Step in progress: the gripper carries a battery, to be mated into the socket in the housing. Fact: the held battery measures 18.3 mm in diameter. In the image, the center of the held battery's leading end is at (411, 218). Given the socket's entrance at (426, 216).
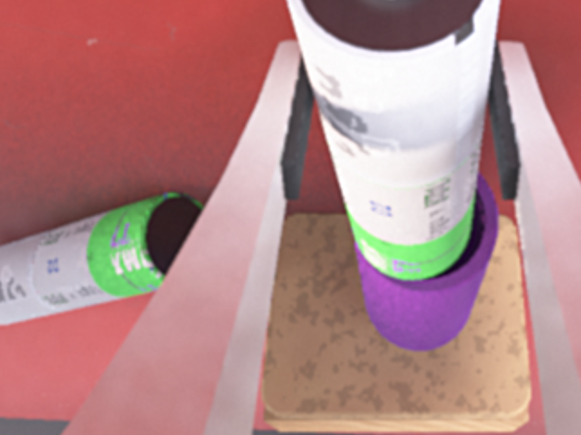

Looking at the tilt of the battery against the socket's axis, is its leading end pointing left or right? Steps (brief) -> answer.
Leading end at (411, 218)
50 mm back along its center line: (399, 57)
If it were straight, that would be at (419, 59)
The difference has a component of 19.4 px left
At about 9.89 px/mm, that's 19.4 / 9.89 = 2.0 mm
Its back end leans asin(2.0 / 50) = 2° that way, so its leading end points right
Answer: right
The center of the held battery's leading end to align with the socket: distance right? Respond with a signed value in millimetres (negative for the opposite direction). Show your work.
Leading end at (411, 218), socket at (426, 216)
Gap along the axis ≈ 0.5 mm
Pushed straight in, it lands at (411, 219)
Its miss has a component of 13.9 px left
Scale that way ≈ 6.35 px/mm
Offset = 13.9 / 6.35 = 2.2 mm
Answer: 2.2
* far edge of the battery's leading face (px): (416, 163)
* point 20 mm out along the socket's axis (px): (430, 168)
